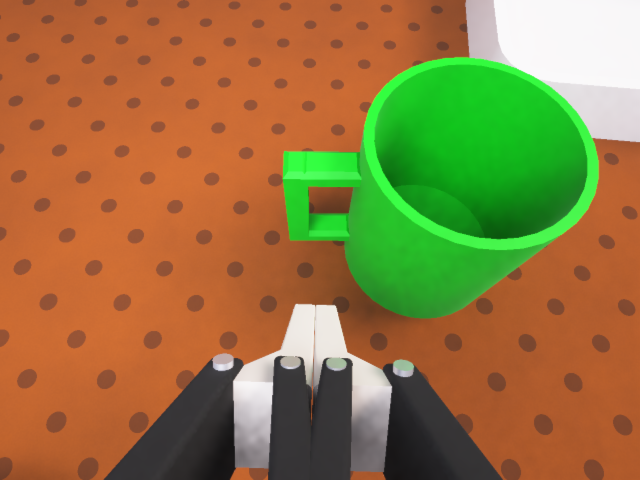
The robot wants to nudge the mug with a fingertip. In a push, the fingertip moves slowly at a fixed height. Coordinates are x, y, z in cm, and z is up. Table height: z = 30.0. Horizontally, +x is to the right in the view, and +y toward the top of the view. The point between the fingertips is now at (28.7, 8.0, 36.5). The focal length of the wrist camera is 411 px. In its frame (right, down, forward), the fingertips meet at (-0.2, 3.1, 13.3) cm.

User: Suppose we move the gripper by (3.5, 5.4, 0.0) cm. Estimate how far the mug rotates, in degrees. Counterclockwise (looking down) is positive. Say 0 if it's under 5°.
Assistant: -12

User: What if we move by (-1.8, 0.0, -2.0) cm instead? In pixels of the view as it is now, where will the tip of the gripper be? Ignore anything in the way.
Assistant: (263, 347)

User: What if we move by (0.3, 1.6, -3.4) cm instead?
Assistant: (320, 313)

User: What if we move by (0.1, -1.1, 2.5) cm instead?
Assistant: (316, 360)
